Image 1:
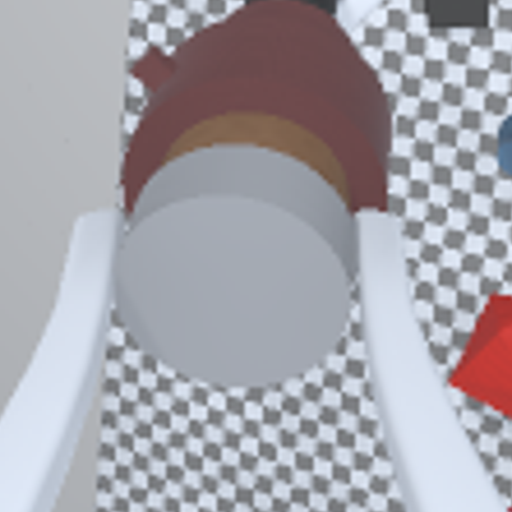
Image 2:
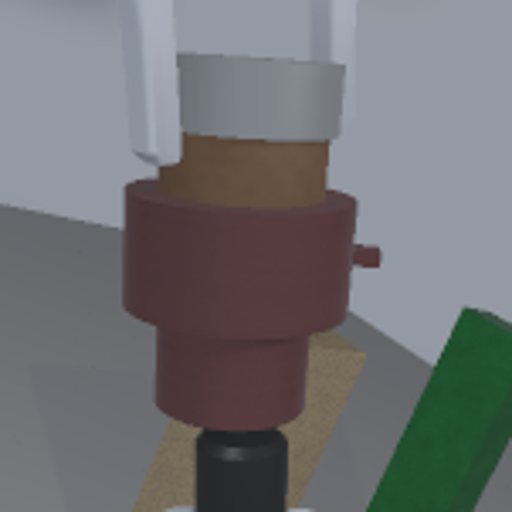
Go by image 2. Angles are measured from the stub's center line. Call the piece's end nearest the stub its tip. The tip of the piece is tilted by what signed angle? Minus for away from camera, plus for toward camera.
-2°

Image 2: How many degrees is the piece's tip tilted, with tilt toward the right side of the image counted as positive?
-3°

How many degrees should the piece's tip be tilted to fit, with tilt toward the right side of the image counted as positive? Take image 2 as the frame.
3°

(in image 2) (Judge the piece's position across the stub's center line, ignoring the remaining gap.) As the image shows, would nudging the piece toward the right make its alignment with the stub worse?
No

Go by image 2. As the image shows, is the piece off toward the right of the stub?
No

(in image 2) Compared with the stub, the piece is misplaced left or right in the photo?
Left

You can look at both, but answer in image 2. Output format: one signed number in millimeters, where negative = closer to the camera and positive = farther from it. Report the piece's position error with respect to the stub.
2

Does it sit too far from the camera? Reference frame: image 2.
Yes.

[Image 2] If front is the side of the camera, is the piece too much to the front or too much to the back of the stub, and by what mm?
Too much to the back, 2 mm.
